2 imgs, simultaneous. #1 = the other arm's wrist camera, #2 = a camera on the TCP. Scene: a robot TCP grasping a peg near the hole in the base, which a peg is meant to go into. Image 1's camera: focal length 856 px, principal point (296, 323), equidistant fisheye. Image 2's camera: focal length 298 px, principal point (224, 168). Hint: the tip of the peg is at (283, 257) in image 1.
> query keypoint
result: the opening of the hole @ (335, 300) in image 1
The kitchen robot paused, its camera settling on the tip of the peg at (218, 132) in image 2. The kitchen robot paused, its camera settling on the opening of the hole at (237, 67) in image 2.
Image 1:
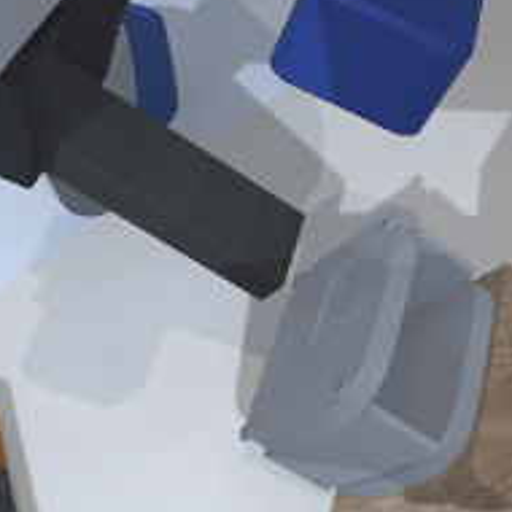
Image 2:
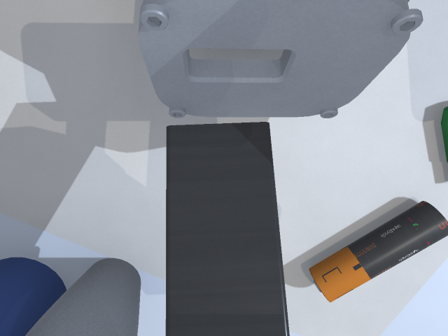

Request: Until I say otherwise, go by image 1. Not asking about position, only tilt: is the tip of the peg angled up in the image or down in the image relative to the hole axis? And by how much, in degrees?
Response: Up, 1.5 degrees

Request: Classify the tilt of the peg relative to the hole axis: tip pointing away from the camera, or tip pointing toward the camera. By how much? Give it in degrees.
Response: Away, 1.1 degrees

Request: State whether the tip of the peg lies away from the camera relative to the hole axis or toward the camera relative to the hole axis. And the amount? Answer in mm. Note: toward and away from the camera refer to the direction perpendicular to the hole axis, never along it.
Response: Away, 6 mm

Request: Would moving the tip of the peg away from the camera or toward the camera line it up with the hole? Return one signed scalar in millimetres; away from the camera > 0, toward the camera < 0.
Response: -6

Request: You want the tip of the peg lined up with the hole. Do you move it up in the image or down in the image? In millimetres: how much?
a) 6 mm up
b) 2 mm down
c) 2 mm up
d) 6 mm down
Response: b

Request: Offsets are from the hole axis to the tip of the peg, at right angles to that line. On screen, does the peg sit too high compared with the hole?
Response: Yes

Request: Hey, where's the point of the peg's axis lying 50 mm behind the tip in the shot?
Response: (127, 160)

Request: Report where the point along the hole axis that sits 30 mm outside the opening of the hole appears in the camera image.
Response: (247, 242)

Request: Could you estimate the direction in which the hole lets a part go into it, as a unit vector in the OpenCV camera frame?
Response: [0.79, 0.50, 0.35]

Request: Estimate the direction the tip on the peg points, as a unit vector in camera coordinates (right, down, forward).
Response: [0.80, 0.48, 0.37]

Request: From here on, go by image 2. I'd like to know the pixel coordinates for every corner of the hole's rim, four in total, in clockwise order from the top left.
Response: (185, 50), (293, 52), (281, 80), (189, 80)

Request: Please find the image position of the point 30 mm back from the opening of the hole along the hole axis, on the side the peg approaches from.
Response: (241, 175)

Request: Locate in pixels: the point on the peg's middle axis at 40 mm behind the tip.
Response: (225, 295)

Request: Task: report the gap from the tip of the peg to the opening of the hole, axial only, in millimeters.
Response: 17 mm

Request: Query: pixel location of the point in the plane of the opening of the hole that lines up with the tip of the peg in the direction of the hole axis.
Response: (217, 74)

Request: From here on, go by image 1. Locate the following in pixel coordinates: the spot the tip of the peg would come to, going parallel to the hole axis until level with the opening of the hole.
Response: (332, 290)
